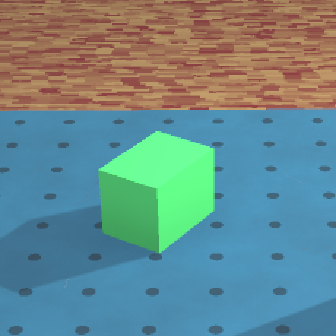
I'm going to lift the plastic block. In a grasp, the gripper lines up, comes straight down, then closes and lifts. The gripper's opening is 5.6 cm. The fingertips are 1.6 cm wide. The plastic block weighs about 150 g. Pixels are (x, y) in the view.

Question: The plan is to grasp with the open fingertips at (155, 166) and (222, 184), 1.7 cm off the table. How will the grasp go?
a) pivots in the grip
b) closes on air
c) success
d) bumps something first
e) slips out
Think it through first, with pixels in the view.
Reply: Way in: clear.
The fingers overlap it by 3.3 cm from their tips.
Width at the pads: 4.5 cm
Once gripped, the pads press on it about 5° from head-on.
Weight: about 150 g
Center of mass: (158, 190), 3.4 cm horizontally from the middle of where it's gripped
The pads can hold that.
Answer: c
